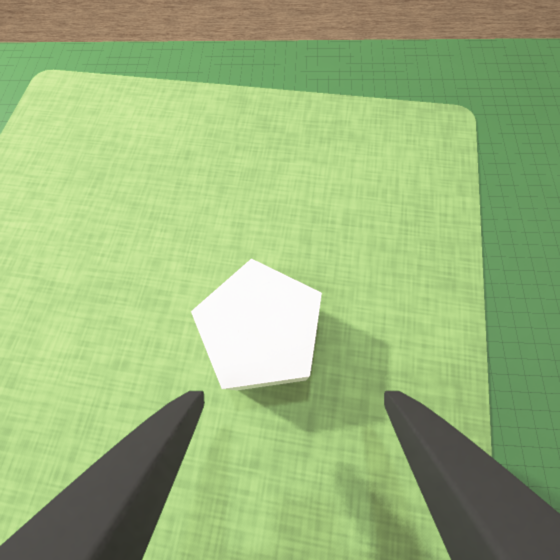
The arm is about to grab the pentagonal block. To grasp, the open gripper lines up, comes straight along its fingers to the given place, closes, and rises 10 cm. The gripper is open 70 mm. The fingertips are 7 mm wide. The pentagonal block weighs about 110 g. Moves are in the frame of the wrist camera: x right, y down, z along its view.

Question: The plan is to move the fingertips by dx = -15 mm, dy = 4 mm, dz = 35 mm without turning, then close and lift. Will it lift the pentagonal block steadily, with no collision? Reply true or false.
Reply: true
